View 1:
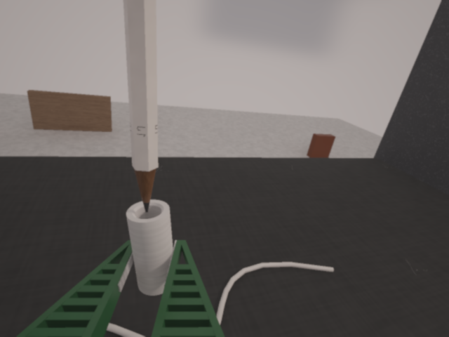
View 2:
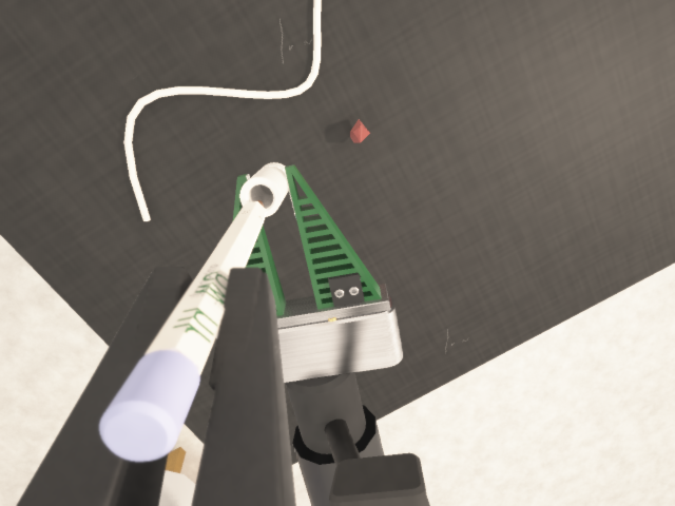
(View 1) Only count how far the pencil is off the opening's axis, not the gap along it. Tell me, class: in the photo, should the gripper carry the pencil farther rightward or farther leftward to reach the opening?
It should carry it farther rightward.
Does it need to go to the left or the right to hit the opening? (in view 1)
right
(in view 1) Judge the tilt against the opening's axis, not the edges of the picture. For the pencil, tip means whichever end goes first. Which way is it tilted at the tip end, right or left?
left
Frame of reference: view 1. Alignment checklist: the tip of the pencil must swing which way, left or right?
right
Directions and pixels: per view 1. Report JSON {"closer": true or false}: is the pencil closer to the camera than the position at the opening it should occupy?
{"closer": true}
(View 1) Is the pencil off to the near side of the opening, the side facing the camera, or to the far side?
near
